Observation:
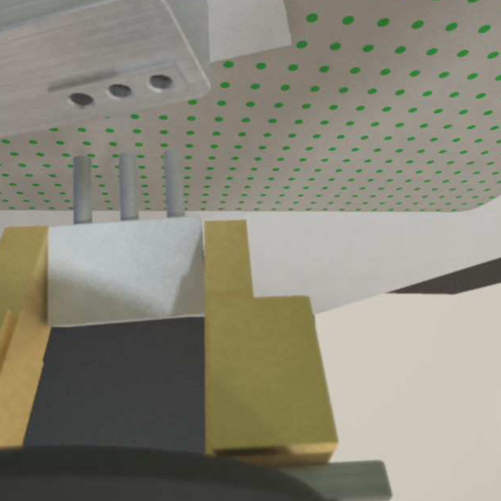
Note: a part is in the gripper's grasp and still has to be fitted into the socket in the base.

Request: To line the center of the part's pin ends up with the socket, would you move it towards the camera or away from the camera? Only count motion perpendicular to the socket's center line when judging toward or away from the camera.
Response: towards
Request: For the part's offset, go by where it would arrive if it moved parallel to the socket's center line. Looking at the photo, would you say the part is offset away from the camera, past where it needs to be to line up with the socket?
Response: Yes
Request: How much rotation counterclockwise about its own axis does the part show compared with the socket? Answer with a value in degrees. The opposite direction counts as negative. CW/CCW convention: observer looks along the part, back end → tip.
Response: -17
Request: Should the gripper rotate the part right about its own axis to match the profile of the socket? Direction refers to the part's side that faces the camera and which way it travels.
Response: no
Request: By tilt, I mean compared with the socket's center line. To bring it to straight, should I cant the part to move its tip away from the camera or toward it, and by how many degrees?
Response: Tip away from the camera, 5°
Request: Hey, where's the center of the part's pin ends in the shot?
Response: (127, 156)
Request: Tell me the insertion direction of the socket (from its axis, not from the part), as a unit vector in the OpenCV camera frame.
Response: [-0.04, -0.95, 0.32]
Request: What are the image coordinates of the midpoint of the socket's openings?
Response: (120, 92)
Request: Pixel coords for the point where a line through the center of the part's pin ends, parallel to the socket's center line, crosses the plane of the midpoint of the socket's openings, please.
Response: (129, 99)
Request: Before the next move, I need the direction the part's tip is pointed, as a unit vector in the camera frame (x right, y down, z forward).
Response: [-0.08, -0.97, 0.22]
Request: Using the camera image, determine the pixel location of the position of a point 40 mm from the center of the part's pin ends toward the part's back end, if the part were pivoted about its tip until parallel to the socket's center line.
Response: (122, 305)
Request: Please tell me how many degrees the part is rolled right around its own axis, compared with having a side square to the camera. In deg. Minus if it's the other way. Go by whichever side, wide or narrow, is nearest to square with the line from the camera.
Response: -10
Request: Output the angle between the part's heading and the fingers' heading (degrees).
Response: 31°
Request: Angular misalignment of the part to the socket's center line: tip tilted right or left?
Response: left
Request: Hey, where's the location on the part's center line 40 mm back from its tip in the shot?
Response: (132, 306)
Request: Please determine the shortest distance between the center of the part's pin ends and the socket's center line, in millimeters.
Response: 4 mm
